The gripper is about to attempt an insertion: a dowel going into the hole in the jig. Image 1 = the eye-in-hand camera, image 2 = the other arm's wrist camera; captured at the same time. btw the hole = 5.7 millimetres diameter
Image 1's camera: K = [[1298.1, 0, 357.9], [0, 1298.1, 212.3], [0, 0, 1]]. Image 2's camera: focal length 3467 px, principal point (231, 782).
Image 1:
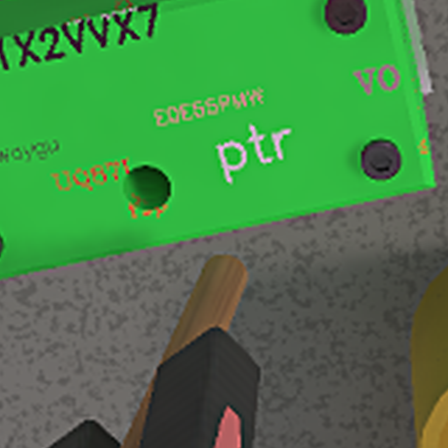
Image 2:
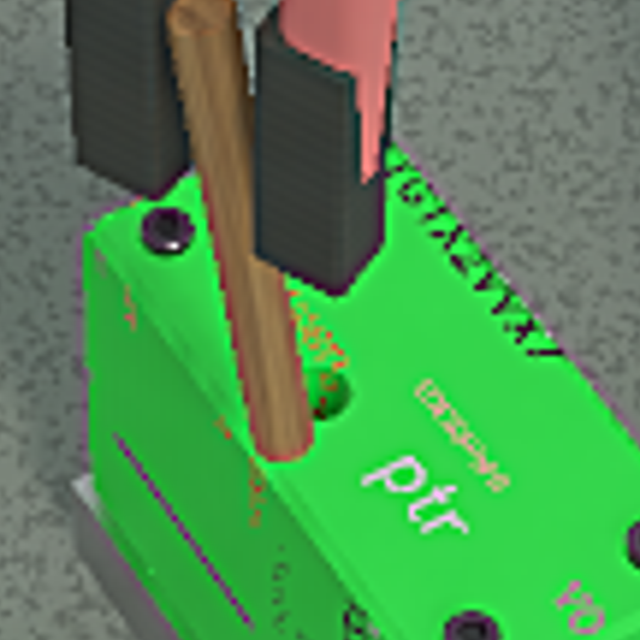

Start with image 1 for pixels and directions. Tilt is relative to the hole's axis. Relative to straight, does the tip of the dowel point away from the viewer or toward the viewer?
toward

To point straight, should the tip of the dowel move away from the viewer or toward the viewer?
away

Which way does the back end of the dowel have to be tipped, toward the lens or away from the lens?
Toward the lens

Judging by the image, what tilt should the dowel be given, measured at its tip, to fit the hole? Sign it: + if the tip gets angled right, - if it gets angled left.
-5°

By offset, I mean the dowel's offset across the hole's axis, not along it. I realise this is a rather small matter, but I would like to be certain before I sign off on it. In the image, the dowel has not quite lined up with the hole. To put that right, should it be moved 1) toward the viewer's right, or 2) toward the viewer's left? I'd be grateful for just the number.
2

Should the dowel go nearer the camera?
Yes

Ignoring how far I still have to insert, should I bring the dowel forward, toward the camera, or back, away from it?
I should bring it forward.
